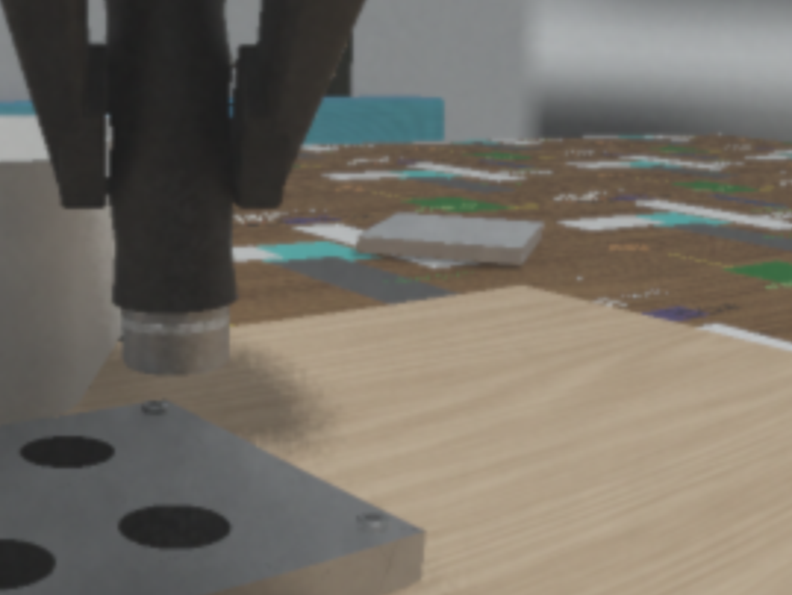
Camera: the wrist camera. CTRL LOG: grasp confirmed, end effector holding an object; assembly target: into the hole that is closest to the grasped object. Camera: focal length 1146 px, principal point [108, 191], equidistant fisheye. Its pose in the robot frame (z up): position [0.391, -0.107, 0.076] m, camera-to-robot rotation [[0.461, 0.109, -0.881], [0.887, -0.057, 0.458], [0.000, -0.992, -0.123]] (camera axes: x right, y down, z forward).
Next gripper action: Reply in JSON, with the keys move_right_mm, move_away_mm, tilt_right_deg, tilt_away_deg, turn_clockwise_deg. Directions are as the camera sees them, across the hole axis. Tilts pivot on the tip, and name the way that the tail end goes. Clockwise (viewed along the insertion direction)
{"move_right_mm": 0.1, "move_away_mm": -2.1, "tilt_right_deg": 2, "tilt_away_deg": 0, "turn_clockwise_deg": 0}
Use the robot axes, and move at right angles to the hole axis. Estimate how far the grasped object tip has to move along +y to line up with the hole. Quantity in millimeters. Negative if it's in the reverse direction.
-1
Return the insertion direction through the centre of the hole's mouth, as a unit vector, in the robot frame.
[0.00, 0.00, -1.00]
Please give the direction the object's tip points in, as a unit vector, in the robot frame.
[0.02, 0.03, -1.00]
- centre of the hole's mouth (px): [174, 526]
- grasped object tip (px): [176, 361]
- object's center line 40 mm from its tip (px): [167, 74]
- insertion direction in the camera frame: [0.00, 0.99, 0.12]
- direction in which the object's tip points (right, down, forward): [0.04, 0.99, 0.12]
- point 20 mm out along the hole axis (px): [176, 395]
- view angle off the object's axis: 74°
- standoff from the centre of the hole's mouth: 24 mm
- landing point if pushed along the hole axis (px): [173, 520]
